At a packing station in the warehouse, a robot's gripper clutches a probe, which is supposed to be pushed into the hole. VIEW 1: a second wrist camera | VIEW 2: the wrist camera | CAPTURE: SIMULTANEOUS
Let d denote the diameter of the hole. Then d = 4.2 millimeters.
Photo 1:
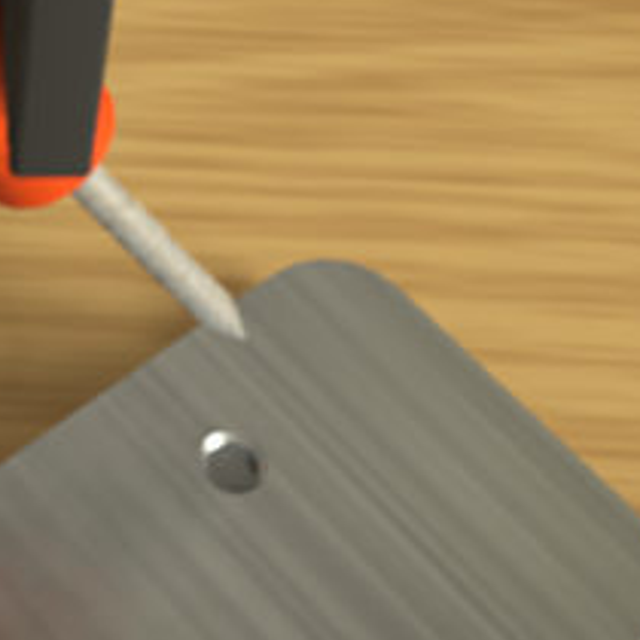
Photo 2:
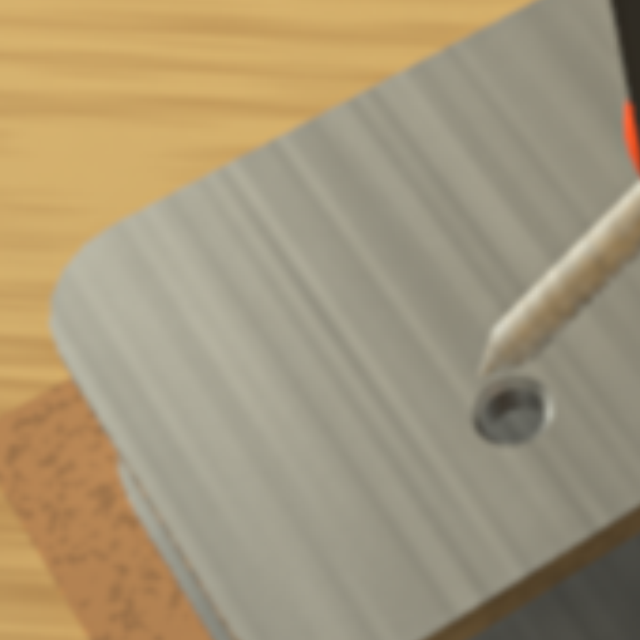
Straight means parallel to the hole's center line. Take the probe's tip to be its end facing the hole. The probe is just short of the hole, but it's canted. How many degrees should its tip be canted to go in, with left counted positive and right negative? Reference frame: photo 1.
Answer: +32°

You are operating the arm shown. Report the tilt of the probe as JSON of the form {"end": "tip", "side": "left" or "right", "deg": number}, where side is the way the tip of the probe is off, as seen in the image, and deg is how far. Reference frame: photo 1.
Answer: {"end": "tip", "side": "right", "deg": 32}

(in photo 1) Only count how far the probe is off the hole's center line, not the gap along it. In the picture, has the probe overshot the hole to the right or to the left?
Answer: It has overshot to the left.

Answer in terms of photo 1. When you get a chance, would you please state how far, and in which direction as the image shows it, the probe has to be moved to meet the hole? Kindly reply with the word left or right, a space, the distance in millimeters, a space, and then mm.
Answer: right 1.5 mm

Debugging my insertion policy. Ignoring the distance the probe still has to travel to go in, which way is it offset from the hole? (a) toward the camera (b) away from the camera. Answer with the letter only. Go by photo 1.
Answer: b

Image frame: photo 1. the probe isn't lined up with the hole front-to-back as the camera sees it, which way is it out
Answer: back, away from the camera
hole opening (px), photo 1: (233, 462)
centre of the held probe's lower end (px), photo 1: (242, 337)
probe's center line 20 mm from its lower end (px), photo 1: (112, 207)
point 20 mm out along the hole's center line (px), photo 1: (266, 326)
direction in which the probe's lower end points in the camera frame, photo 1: [0.56, 0.55, 0.62]
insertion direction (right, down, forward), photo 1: [0.01, 0.64, 0.77]
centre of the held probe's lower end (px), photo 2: (482, 375)
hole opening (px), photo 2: (513, 410)
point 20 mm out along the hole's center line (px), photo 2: (467, 234)
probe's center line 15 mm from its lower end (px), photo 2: (593, 264)
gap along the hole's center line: 0.0114 m
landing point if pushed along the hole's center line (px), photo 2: (507, 470)
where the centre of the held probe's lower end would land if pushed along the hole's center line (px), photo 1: (225, 412)

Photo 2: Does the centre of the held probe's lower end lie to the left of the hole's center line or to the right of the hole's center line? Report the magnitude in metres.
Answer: left, 0.0013 m

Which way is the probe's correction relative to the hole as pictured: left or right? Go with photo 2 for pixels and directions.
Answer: Right
